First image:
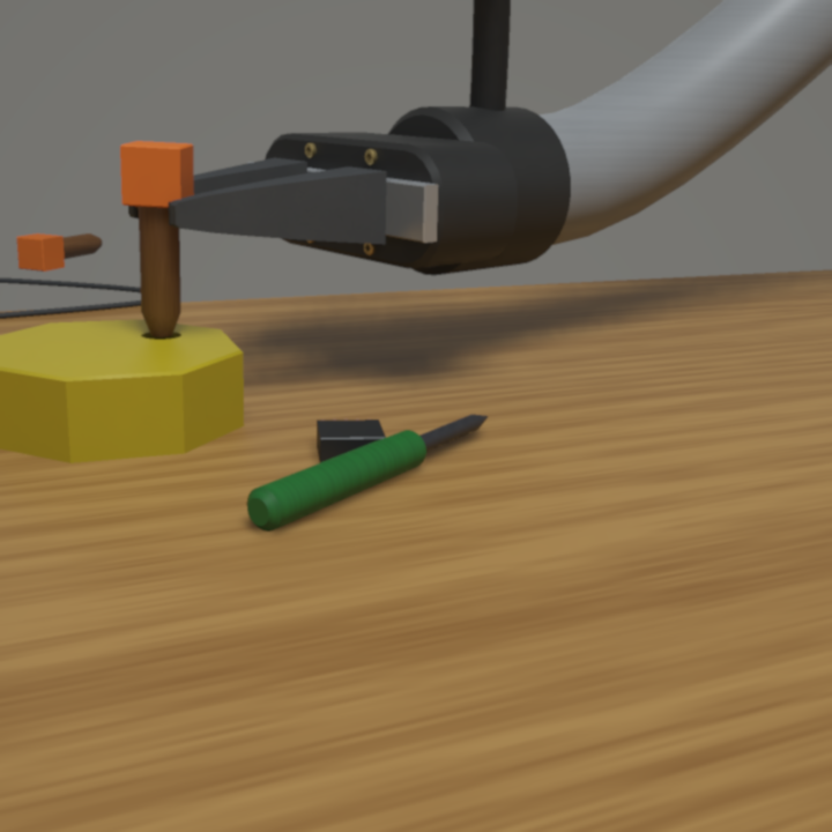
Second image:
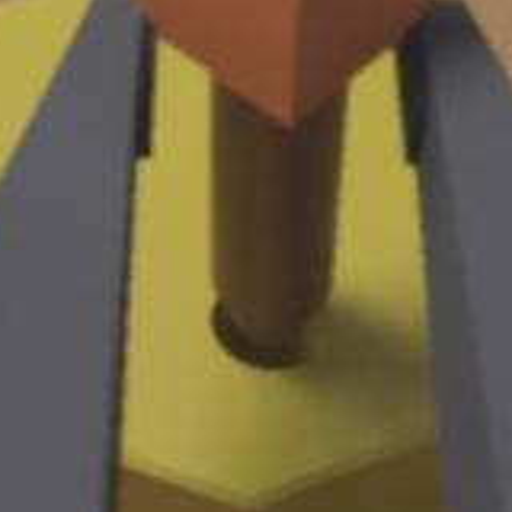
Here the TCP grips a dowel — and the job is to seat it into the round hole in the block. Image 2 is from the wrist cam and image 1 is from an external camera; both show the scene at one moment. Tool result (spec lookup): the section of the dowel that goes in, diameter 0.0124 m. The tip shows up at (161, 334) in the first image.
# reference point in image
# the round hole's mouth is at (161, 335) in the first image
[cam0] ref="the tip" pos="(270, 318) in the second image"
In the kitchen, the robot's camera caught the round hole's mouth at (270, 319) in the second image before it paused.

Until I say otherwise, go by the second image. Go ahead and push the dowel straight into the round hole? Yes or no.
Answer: Yes. It's lined up and straight, so slide it straight in.

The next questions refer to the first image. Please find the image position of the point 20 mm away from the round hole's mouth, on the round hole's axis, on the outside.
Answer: (159, 273)

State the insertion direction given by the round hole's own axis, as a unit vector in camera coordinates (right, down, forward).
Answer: [-0.03, 0.96, 0.28]

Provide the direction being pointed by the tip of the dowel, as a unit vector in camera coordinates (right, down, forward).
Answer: [-0.05, 0.95, 0.30]

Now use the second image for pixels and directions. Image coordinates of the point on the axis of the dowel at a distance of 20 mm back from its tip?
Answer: (275, 190)

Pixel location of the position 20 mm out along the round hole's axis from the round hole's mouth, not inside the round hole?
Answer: (281, 192)

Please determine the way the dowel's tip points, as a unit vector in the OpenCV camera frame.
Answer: [-0.01, 0.74, 0.67]

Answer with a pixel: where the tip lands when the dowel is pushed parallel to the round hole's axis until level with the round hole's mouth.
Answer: (270, 320)

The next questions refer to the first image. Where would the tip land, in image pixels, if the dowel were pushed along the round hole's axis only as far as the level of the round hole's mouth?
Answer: (161, 335)
